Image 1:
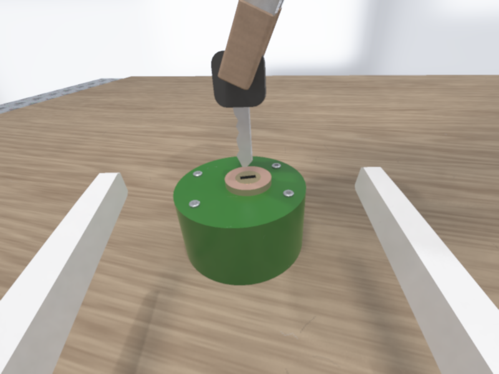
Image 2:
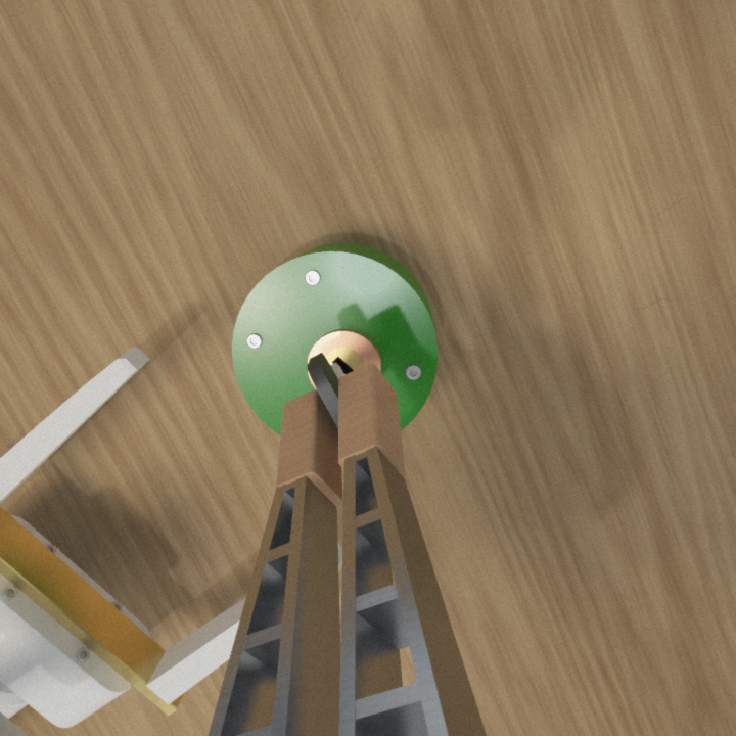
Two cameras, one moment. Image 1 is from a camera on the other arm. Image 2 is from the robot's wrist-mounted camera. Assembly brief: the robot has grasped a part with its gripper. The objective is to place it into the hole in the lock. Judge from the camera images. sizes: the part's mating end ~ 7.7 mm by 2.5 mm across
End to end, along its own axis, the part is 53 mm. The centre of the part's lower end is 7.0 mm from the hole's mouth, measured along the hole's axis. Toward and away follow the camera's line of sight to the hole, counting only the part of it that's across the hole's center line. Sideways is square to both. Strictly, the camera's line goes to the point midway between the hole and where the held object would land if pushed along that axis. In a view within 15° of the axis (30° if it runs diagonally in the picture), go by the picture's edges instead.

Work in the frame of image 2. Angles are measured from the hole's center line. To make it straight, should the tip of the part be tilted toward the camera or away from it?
The tip should be tilted 7° toward the camera.
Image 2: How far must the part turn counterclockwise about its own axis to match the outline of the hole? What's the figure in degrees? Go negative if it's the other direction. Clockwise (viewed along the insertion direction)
+19
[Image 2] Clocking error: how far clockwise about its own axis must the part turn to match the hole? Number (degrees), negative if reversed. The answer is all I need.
-19
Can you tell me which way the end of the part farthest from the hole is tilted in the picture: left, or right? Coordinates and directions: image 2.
Right
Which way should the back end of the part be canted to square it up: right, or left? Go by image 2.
It should be canted left.
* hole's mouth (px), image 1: (248, 177)
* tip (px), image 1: (245, 166)
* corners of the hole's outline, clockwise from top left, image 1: (239, 176), (255, 174), (256, 177), (240, 179)
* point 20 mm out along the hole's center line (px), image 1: (245, 141)
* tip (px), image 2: (338, 371)
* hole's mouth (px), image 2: (344, 367)
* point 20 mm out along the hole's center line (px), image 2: (337, 384)
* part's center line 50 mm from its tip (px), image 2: (335, 406)
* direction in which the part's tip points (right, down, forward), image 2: [-0.03, -0.17, 0.99]
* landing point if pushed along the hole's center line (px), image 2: (340, 366)
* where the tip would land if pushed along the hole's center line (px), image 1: (246, 177)
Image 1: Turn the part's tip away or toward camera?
away
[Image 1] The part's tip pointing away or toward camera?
toward
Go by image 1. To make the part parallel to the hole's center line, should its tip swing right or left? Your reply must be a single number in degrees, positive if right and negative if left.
0
